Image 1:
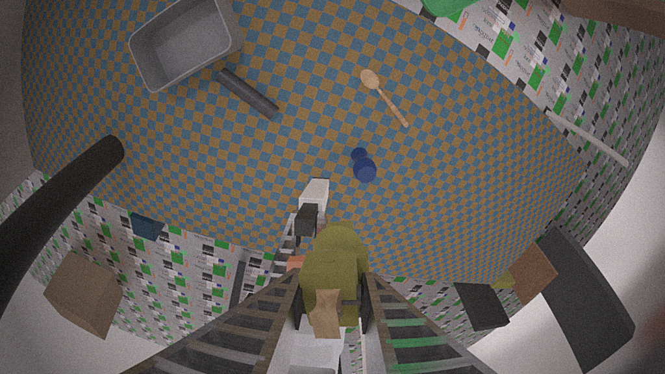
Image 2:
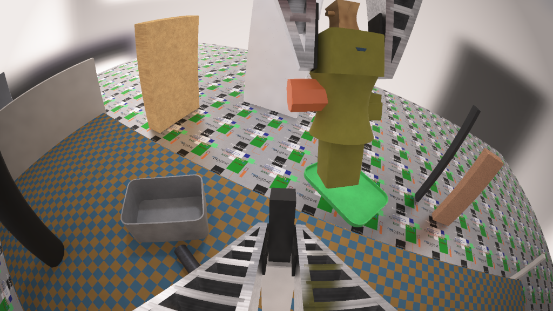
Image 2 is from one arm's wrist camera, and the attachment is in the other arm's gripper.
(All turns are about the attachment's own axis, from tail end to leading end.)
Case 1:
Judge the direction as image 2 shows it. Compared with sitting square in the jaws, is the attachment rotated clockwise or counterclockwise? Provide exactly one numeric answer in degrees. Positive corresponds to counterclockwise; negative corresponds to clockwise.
9
